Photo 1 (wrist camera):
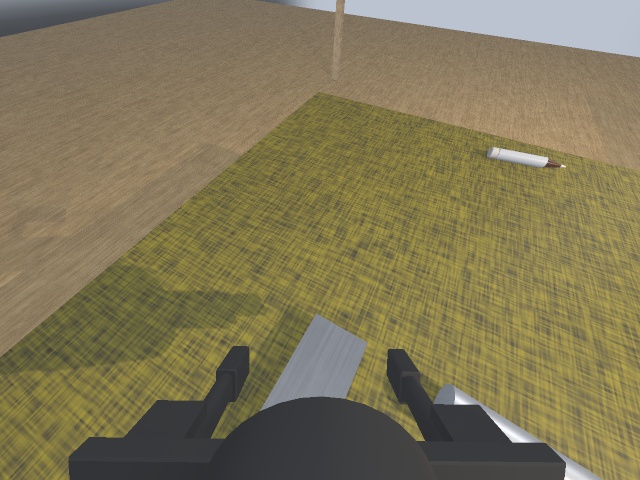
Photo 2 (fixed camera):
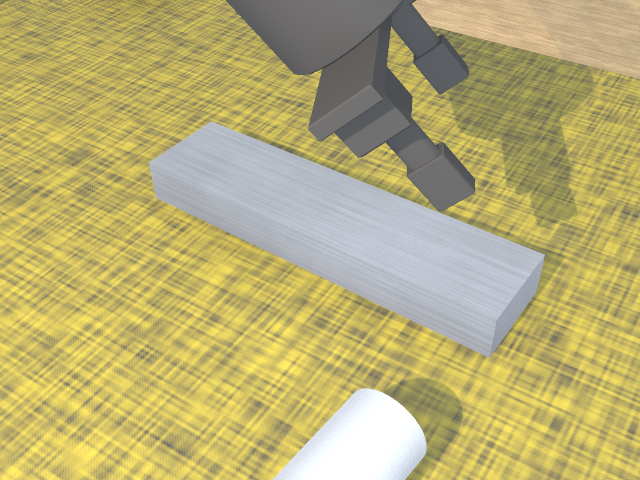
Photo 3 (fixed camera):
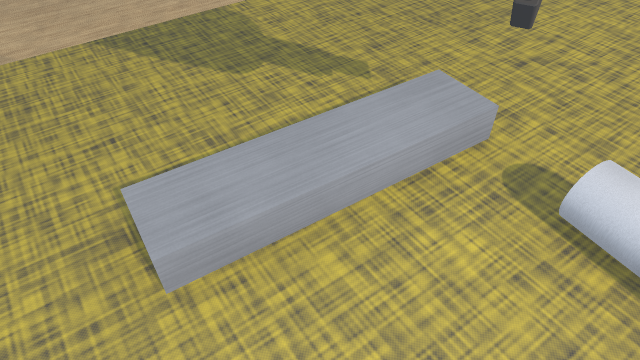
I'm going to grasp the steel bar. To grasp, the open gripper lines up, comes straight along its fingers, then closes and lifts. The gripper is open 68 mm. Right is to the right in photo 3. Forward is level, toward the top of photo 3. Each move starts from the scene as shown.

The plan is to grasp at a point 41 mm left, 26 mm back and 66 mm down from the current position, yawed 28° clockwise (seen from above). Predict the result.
It's held firmly, and lifts cleanly.

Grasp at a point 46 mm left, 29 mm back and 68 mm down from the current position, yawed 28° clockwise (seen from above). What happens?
It's held firmly, and lifts cleanly.

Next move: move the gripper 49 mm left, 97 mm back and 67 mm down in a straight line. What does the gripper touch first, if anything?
The steel bar

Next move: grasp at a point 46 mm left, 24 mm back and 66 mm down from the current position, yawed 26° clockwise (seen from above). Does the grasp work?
Yes

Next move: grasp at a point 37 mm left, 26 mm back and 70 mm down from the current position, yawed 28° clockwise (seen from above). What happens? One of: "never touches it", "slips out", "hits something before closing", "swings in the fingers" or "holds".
holds

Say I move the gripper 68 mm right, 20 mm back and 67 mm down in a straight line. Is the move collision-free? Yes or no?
No
